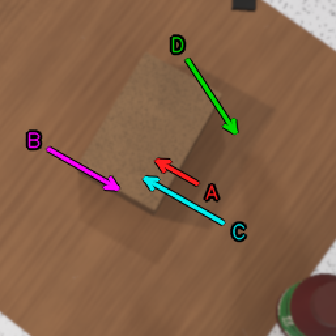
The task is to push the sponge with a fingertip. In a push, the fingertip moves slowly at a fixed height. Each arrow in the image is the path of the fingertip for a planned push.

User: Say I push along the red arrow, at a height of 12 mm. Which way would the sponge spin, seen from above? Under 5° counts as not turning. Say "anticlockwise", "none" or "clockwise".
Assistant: clockwise

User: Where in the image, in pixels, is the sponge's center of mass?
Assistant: [149, 134]

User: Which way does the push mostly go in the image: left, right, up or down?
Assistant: left

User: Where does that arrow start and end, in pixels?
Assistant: From [197, 183] to [157, 161]
